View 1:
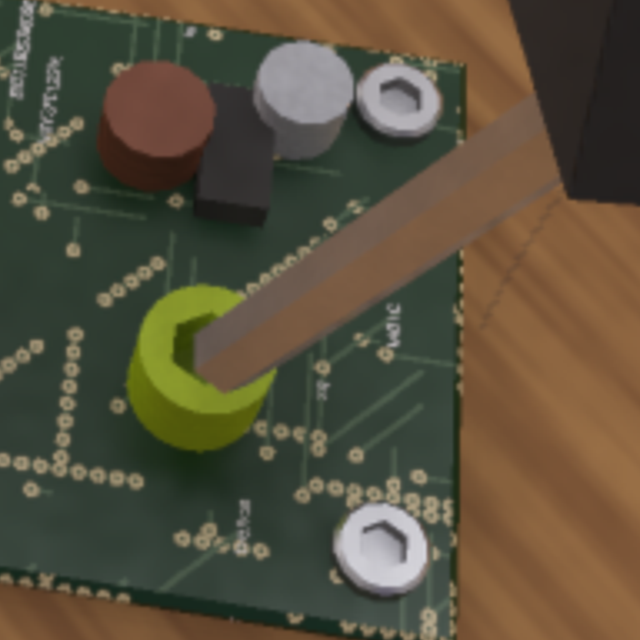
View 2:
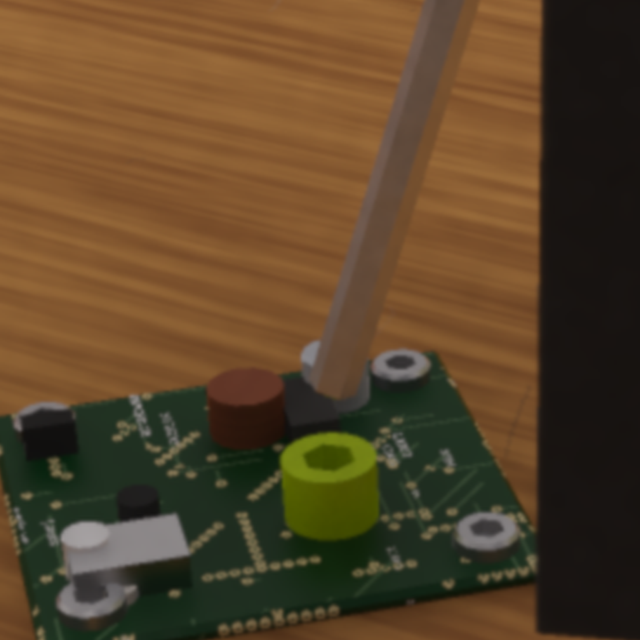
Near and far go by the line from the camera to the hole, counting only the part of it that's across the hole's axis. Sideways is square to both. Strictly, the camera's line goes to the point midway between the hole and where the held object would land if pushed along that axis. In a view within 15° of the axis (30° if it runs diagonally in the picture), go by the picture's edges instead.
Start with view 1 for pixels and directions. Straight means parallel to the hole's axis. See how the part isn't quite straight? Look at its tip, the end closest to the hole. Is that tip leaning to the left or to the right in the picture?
Left
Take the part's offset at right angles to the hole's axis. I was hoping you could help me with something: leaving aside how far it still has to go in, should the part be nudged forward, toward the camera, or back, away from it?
back
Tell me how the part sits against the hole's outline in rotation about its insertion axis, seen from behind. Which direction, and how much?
Counterclockwise, 5 degrees
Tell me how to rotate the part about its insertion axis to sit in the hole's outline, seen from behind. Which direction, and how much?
Clockwise, 5 degrees
